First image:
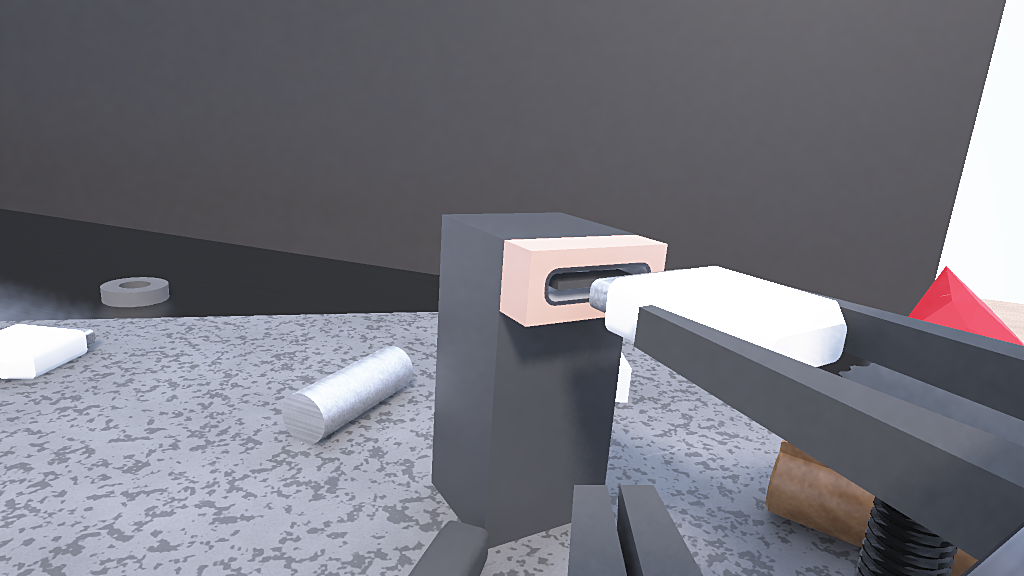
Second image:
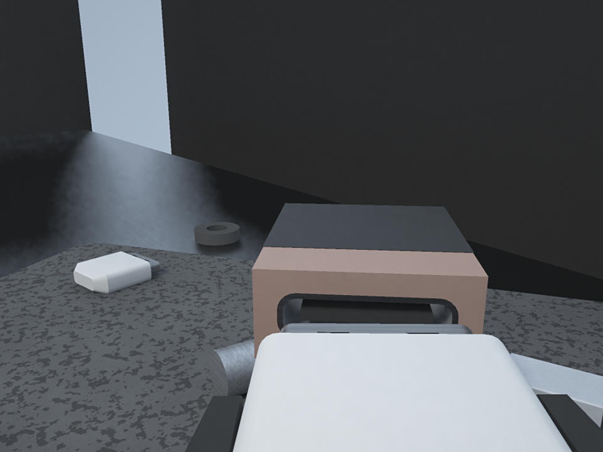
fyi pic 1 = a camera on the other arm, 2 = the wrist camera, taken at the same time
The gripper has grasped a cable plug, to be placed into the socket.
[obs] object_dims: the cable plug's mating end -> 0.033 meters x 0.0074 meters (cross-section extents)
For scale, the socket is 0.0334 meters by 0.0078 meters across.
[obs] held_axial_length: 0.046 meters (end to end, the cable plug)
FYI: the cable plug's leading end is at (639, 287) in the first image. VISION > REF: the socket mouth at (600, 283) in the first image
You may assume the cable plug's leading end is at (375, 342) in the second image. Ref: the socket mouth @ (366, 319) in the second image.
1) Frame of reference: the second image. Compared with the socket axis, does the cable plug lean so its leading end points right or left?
left

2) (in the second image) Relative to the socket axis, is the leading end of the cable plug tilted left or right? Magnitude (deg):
left, 3 degrees

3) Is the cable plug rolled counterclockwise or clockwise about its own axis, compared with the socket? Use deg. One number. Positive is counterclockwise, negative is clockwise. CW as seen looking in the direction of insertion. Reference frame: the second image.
1

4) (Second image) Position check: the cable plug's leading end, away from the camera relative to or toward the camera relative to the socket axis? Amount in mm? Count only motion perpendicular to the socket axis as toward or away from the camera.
toward, 2 mm

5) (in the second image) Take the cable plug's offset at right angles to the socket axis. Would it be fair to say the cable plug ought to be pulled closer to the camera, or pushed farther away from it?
pushed

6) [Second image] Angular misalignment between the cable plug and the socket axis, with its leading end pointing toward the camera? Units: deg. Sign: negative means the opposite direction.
0

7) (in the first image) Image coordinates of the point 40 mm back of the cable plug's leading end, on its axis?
(780, 339)

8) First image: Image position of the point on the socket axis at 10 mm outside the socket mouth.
(624, 293)

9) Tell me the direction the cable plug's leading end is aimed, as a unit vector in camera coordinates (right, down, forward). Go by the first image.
[-0.54, -0.26, 0.80]

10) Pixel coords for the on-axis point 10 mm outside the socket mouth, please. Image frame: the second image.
(367, 343)

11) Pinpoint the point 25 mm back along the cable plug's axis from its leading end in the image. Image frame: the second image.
(391, 438)

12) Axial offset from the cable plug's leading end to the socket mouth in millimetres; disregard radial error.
14 mm

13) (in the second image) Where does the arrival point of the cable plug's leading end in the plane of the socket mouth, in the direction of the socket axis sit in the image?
(372, 307)

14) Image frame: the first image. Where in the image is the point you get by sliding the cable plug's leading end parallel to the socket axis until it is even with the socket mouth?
(604, 273)

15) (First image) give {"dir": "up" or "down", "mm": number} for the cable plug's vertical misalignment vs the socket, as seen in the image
{"dir": "up", "mm": 3}

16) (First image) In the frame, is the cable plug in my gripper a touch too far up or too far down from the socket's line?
up

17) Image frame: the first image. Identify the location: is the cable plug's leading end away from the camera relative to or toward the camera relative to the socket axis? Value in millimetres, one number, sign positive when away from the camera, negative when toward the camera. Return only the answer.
0
